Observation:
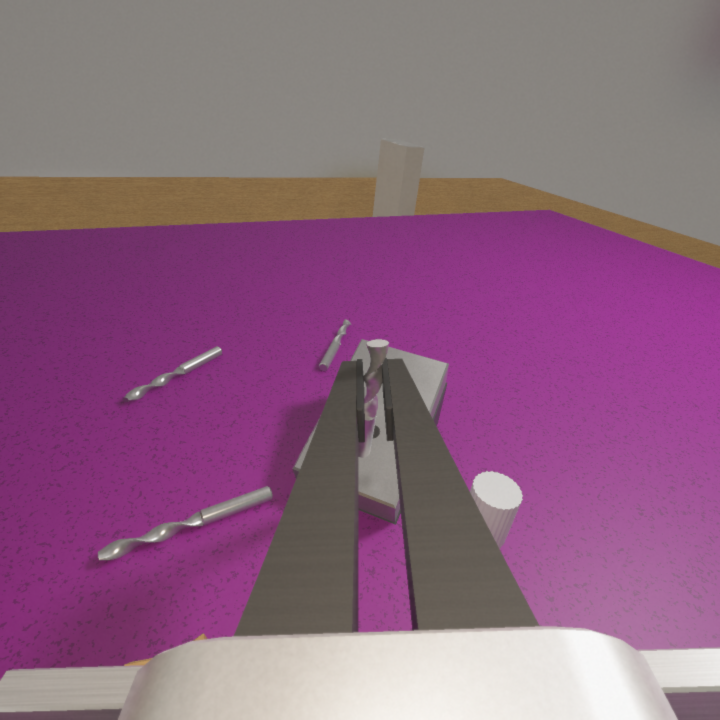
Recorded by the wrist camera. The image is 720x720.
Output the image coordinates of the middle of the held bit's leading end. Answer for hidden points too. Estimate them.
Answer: (362, 451)
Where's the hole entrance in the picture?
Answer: (372, 431)
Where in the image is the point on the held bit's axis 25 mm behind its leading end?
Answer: (366, 423)
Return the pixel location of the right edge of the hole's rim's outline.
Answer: (380, 430)
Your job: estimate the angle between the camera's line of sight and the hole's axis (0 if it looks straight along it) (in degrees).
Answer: 29 degrees
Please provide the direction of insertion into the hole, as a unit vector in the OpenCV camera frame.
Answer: [0.05, 0.61, 0.79]
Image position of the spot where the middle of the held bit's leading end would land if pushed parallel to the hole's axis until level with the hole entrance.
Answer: (363, 466)
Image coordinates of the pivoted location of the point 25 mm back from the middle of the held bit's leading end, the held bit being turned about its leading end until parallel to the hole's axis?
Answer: (359, 423)
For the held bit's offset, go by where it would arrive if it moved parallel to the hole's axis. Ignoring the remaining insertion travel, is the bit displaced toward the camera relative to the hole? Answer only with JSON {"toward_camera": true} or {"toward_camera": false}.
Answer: {"toward_camera": true}
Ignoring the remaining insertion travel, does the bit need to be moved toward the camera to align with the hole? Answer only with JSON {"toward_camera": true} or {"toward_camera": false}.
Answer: {"toward_camera": false}
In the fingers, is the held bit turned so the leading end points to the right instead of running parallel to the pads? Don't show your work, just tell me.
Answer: No
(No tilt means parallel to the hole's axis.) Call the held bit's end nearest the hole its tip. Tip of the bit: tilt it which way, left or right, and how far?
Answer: 7° to the right
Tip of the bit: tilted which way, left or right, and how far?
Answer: 7° to the left
